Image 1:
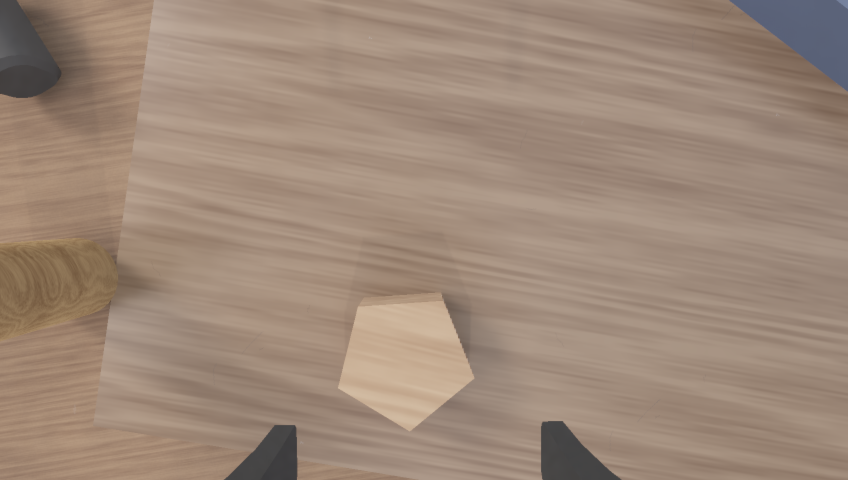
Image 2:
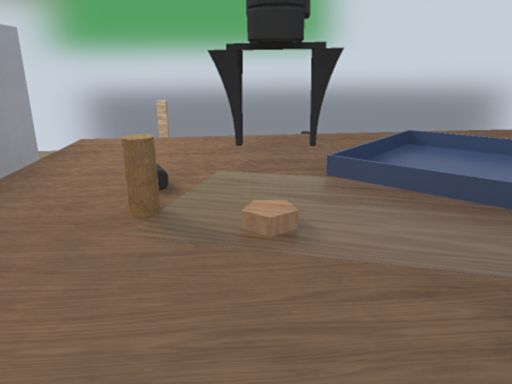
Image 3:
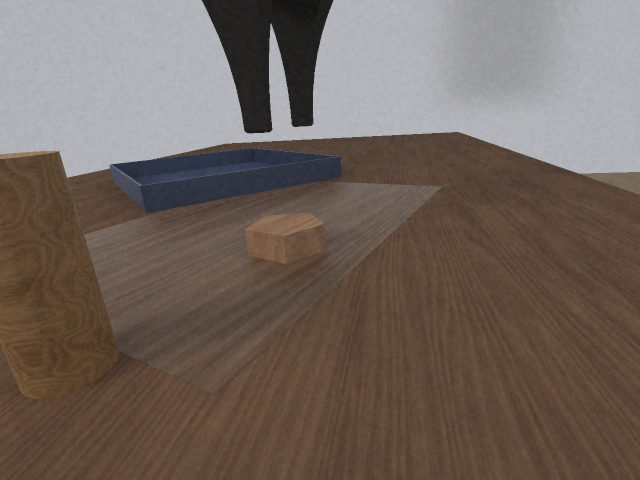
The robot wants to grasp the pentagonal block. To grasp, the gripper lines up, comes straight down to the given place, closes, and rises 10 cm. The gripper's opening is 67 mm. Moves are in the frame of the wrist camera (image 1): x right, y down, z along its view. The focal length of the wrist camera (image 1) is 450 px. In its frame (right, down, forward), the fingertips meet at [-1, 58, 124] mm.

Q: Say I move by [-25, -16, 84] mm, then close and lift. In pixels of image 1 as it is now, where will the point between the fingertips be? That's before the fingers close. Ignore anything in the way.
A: [366, 330]

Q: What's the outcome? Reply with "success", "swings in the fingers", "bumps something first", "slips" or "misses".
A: bumps something first

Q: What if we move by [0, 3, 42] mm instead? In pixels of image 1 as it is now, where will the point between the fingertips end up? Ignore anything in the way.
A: [420, 405]

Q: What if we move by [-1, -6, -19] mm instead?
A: [413, 460]

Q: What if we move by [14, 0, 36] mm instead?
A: [461, 401]

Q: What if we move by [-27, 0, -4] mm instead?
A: [317, 456]
